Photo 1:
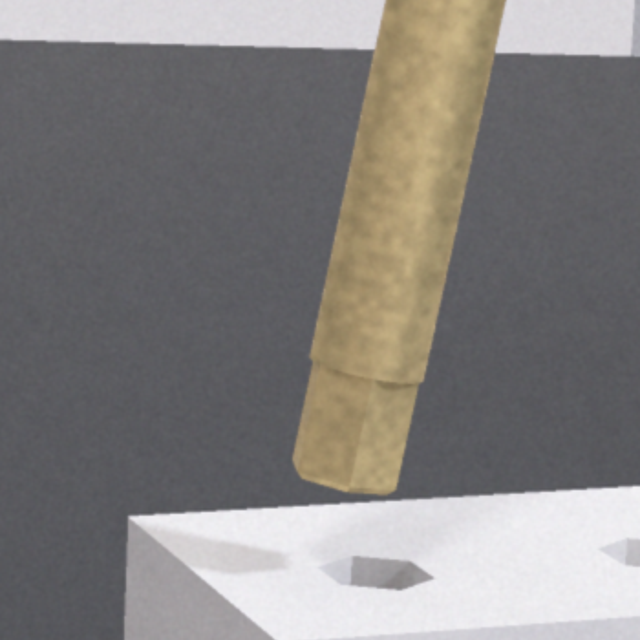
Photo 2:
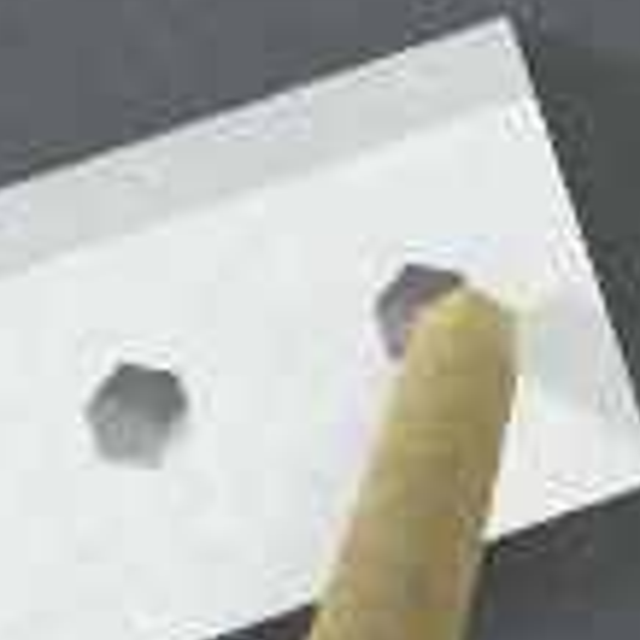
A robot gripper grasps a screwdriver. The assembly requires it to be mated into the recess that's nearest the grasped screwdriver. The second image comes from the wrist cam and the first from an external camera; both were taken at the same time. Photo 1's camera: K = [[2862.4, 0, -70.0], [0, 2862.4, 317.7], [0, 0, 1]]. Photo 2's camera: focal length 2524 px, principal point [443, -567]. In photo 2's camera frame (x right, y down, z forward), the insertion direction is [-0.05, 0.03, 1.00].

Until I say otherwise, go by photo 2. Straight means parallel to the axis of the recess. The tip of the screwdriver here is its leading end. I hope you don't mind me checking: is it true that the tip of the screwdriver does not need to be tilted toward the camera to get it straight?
Yes
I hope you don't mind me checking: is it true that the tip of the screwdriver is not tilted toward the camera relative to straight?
No
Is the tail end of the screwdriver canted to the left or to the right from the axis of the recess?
Left
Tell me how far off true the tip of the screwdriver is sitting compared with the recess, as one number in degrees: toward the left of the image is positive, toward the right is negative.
-10°
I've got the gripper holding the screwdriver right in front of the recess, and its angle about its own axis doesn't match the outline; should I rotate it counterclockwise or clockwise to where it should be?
Rotate it 18° counterclockwise.
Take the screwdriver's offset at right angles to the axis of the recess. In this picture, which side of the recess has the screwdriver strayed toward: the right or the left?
It has strayed toward the right.
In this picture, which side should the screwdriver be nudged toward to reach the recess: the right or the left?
It should be nudged toward the left.
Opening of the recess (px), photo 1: [376, 572]
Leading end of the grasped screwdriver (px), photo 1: [342, 481]
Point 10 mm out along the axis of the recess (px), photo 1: [382, 461]
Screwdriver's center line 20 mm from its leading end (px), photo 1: [390, 254]
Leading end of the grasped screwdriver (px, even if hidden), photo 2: [469, 336]
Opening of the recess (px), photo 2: [426, 316]
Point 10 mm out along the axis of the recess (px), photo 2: [430, 353]
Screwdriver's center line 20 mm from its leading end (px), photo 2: [443, 434]
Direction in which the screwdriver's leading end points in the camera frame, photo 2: [0.12, -0.03, 0.99]
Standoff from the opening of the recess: 8.3 mm
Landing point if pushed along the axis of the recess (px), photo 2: [464, 305]
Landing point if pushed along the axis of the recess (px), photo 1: [337, 574]
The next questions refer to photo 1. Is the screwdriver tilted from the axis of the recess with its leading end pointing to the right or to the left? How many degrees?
9° left
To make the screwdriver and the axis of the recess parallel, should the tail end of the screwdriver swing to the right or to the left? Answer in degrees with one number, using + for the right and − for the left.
-9
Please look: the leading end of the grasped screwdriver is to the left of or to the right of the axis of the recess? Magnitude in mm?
3.3 mm left
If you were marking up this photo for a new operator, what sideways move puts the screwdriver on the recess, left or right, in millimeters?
Right, 3.3 mm
